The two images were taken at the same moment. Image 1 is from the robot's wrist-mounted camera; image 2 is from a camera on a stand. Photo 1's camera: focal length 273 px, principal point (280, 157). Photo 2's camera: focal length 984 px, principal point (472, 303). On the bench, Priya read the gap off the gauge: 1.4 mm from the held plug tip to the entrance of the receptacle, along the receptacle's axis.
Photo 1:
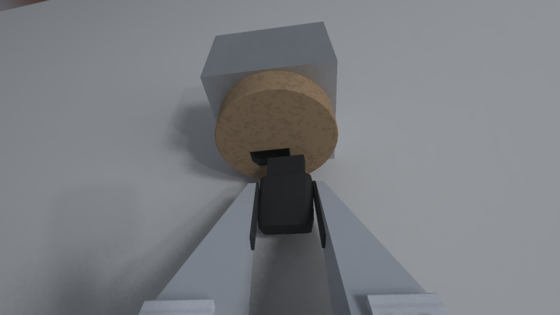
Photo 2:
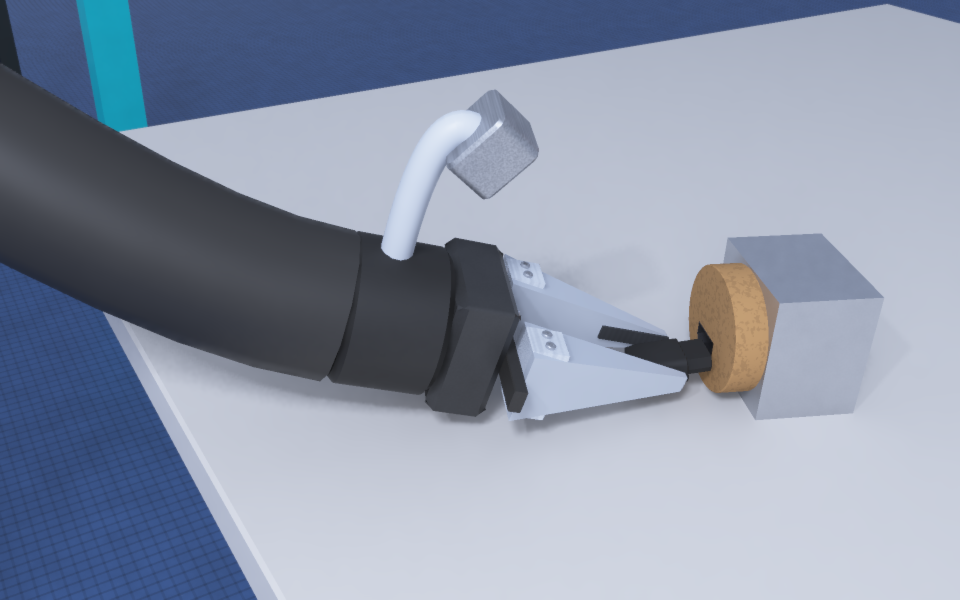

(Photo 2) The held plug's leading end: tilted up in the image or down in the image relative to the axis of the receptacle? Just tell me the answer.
Up
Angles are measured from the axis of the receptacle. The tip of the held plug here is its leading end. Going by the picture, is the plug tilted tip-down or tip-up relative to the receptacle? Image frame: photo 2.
tip-up
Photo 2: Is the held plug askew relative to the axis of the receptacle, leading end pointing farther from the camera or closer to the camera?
Closer
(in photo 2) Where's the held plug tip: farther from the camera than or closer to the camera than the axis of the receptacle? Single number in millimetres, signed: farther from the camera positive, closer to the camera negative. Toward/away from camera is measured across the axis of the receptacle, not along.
-5.6
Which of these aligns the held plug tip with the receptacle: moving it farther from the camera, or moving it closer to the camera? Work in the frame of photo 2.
Farther
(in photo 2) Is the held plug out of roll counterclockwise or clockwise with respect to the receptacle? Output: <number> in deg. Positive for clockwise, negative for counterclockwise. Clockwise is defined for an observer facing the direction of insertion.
-6.4
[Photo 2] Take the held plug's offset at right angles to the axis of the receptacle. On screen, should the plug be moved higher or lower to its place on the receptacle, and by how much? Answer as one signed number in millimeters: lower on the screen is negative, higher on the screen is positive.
+6.7 mm
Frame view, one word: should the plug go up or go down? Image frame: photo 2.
up
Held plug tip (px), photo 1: (287, 161)
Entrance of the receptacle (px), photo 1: (270, 157)
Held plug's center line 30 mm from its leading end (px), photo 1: (285, 214)
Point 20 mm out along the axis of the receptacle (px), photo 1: (270, 187)
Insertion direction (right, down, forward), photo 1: [-0.02, -0.71, 0.70]
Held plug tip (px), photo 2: (706, 355)
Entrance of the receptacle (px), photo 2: (704, 341)
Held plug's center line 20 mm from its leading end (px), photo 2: (665, 361)
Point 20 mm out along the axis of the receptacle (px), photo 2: (664, 344)
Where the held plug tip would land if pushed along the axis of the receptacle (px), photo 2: (709, 355)
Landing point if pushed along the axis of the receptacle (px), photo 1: (287, 159)
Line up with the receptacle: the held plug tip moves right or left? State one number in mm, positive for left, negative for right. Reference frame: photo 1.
8.6
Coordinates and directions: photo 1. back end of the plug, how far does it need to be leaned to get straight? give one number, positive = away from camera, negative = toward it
-9.5°
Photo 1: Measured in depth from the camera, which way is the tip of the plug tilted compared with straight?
Toward the camera
